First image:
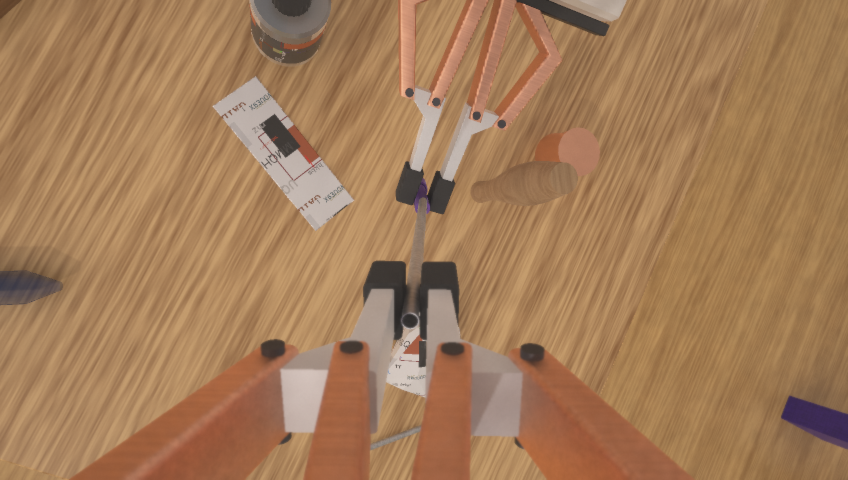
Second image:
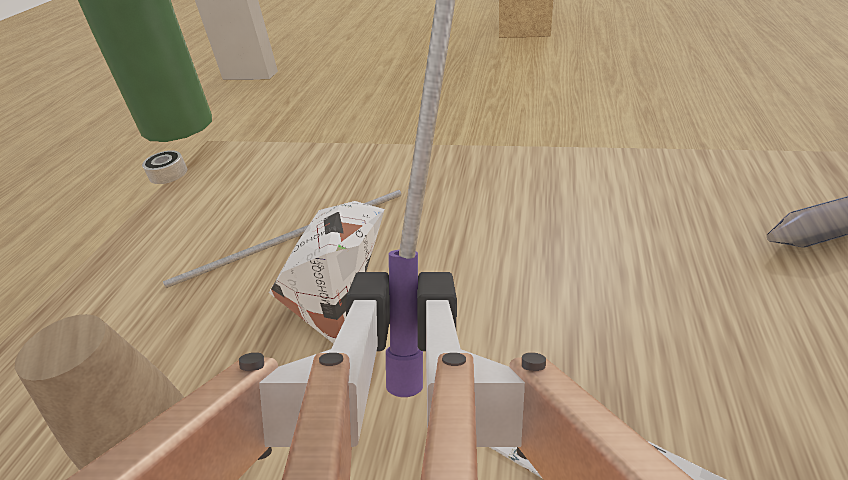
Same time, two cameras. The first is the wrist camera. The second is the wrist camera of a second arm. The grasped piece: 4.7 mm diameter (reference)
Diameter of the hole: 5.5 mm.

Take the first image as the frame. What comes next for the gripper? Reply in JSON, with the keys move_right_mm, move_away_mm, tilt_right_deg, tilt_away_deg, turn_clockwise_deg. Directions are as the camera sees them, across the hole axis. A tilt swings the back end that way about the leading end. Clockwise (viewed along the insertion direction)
{"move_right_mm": -1.1, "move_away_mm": 4.1, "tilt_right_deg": 4, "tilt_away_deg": 10, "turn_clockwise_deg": 0}
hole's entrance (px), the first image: [422, 208]
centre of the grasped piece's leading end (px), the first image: [423, 201]
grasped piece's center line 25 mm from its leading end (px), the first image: [422, 210]
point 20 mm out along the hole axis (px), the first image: [425, 221]
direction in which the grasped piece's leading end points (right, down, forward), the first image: [0.02, -0.27, 0.96]
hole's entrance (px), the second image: [403, 253]
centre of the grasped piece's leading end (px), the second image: [406, 255]
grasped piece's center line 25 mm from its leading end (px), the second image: [419, 170]
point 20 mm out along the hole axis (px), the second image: [402, 185]
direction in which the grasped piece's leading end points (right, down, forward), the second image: [-0.15, 0.92, 0.36]
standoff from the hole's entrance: 0.06 cm
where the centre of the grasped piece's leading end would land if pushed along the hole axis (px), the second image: [406, 257]
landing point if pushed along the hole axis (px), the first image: [422, 201]
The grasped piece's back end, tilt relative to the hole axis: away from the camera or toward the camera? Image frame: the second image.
toward
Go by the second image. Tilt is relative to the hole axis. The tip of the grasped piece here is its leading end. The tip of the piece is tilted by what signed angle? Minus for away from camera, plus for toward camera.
-7°
